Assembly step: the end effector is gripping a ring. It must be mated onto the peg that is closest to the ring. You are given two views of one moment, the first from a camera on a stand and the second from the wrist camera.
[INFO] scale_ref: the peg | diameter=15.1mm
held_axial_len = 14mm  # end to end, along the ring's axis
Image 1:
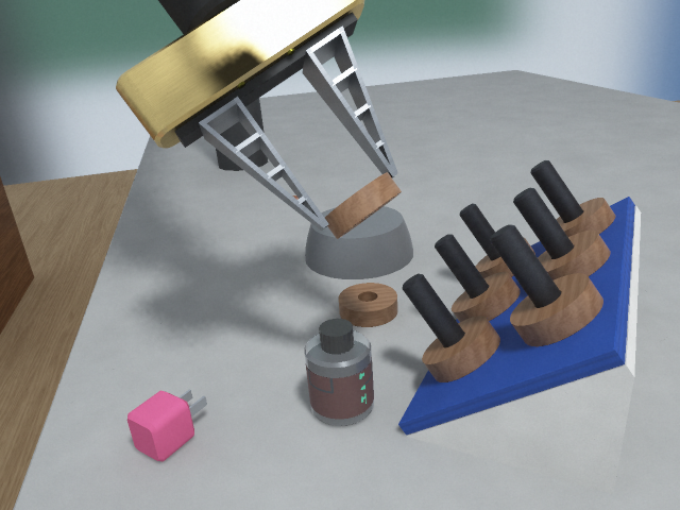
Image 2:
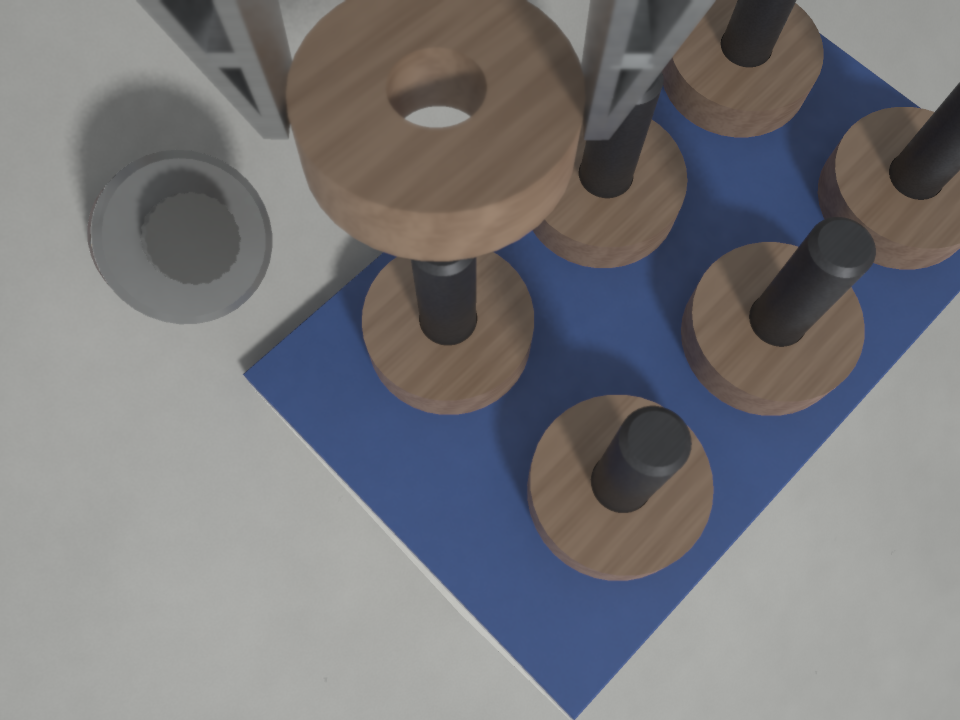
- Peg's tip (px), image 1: (410, 279)
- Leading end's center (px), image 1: (369, 215)
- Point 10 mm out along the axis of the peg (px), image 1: (401, 266)
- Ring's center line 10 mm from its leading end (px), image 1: (359, 201)
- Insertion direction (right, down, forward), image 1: [0.59, 0.81, 0.08]
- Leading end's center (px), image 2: (438, 143)
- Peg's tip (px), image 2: (442, 241)
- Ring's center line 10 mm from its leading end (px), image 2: (437, 103)
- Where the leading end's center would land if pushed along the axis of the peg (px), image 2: (446, 260)
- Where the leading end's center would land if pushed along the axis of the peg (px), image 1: (414, 278)
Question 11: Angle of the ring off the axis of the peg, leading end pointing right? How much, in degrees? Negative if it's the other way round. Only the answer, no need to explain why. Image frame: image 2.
-1
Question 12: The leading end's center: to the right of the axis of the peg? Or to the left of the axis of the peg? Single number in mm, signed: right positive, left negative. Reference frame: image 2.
+0.6
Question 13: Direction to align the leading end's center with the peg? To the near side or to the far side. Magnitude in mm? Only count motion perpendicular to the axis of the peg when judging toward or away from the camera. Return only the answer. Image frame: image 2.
Far side, 4.6 mm
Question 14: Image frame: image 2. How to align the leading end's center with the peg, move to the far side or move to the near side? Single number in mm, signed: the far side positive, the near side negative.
+4.6
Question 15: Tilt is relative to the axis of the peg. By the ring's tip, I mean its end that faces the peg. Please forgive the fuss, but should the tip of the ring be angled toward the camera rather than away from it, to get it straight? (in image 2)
No
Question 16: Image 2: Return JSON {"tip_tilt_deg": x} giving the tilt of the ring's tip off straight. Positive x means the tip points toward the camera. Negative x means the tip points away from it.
{"tip_tilt_deg": 5}
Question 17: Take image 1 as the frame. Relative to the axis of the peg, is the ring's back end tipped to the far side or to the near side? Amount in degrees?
Far side, 5 deg
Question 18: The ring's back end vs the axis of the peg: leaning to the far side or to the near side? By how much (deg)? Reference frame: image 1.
Far side, 5 deg
